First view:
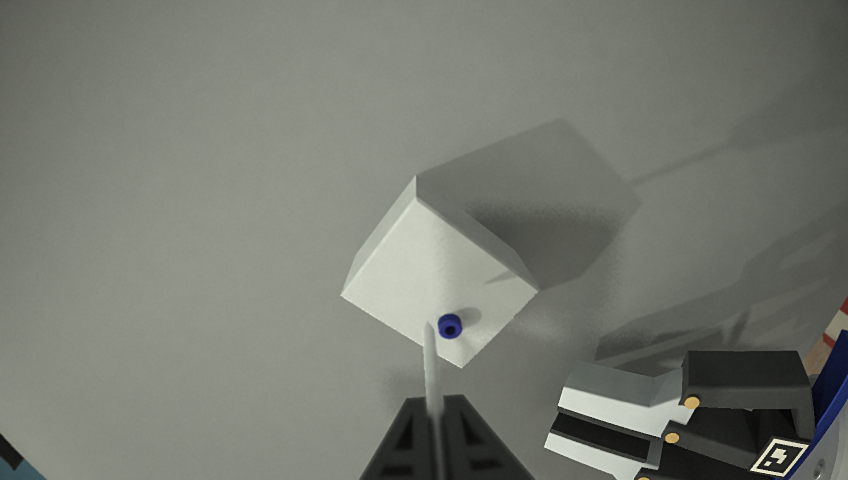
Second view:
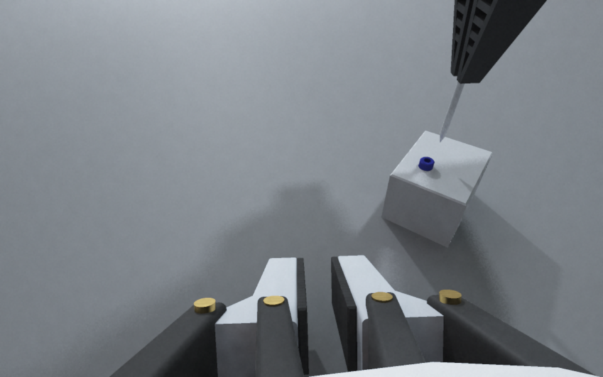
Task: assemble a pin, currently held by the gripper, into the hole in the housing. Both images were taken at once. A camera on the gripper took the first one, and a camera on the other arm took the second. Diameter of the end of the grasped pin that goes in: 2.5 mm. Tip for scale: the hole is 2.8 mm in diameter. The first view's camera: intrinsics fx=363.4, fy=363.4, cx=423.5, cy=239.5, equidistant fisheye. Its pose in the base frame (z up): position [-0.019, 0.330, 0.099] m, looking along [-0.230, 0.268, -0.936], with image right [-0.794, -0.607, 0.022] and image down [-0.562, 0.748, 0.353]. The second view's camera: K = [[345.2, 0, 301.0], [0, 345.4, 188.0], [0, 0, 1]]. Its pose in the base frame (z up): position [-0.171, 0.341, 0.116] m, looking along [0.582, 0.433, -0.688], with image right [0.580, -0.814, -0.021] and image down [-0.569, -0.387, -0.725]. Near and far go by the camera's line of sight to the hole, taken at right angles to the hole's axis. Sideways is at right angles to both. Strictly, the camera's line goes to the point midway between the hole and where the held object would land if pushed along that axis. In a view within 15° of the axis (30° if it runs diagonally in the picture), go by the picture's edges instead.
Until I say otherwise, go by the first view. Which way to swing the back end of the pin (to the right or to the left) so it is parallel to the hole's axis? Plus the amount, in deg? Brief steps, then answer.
Tip at (427, 321)
30 mm back along its center line: (436, 426)
If it were straight, that would be at (433, 430)
The difference has a component of 3.5 px to the right
At about 6.77 px/mm, that's 3.5 / 6.77 = 0.5 mm
Its back end leans asin(0.5 / 30) = 1° that way, so its tip points to the left
So: Left, 1°
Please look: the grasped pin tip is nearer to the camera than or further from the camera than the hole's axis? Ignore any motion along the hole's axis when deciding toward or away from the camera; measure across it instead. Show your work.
The first view: tip at (427, 321), hole at (450, 330)
The second view: tip at (440, 142), hole at (427, 160)
Let g be the gap along the axis, d the offset away from the first view's camera, and s the offset to the right in the first view
s ≈ -4.9 mm
In the first view it looks -2.6 mm out along the axis: 0.58 g + 0.81 d + 0.04 s = -2.6
In the second view it looks 8.2 mm out along the axis: 0.8 g - 0.32 d - 0.5 s = 8.2
Solving: g = 4.7 mm, d = -6.3 mm
So: Nearer
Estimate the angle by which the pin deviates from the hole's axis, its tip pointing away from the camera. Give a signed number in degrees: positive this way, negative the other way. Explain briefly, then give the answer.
If it were straight, the pin would be seen about 34° from end-on
It's seen about 32° from end-on
Its back end leans 34 - 32 = 2° nearer to the camera, so its tip points further from the camera
So: 2
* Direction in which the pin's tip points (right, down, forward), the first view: [-0.04, -0.33, 0.94]
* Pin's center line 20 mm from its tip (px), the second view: (455, 97)
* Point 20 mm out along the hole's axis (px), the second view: (440, 116)
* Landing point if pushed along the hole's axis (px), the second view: (437, 151)
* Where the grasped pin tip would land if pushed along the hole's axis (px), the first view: (427, 310)
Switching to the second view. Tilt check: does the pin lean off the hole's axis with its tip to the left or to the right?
Left
